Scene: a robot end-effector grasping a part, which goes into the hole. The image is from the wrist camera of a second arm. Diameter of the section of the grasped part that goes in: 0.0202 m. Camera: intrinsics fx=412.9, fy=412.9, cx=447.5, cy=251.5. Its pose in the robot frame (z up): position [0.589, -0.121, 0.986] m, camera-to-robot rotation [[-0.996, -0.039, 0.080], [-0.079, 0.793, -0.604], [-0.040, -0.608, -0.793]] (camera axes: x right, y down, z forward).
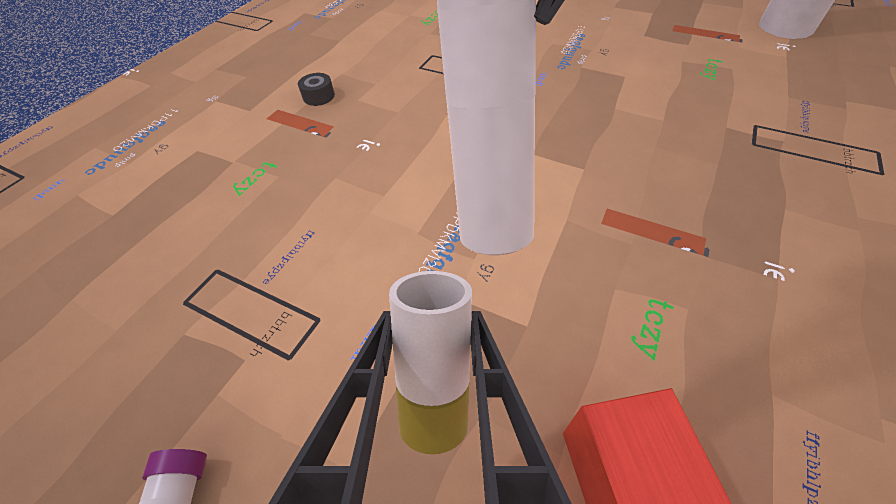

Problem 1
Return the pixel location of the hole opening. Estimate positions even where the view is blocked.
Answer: (430, 290)
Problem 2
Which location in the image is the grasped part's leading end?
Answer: (496, 238)
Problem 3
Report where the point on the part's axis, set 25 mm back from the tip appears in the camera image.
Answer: (492, 149)
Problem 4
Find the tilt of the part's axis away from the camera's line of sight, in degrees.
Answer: 61 deg
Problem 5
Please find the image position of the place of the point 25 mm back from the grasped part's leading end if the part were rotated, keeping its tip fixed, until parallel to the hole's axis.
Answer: (501, 146)
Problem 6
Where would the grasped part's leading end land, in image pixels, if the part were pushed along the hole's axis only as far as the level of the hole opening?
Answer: (493, 296)
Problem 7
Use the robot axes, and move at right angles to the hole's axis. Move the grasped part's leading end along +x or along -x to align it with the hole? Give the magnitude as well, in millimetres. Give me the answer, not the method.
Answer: +x, 19 mm
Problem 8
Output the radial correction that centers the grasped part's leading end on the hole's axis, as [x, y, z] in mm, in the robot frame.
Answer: [18.9, -1.6, -0.8]
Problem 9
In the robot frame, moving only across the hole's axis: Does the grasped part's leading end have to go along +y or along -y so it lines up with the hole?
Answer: -y
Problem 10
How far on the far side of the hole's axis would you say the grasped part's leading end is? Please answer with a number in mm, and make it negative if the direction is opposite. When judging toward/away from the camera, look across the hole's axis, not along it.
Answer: -3
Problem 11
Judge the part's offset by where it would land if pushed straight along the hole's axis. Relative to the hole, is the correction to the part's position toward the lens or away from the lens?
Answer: Away from the lens
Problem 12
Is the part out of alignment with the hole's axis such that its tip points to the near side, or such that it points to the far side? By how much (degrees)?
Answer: Far side, 5 deg
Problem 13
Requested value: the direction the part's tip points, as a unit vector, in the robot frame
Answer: [-0.09, 0.36, -0.93]
